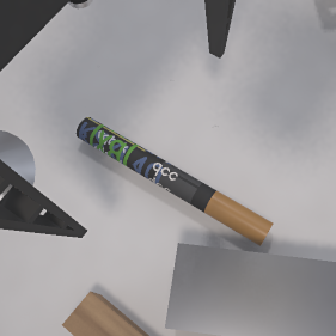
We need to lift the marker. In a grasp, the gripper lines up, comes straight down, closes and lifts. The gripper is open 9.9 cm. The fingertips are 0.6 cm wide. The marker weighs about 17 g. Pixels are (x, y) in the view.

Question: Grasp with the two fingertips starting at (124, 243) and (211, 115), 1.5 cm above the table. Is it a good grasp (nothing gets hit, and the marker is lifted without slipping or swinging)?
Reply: No
